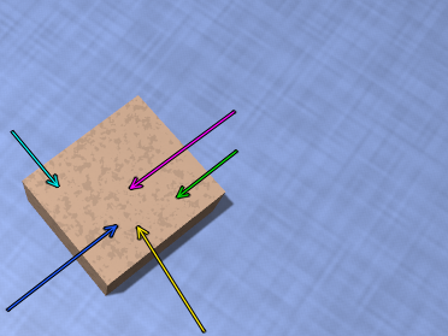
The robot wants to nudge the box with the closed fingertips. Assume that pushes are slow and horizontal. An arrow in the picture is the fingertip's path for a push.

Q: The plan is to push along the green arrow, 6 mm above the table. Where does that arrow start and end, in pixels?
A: From (236, 151) to (177, 197)

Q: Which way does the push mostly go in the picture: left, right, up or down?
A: left

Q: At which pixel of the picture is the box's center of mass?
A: (121, 196)

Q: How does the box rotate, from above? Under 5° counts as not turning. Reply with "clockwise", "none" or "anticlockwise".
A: clockwise
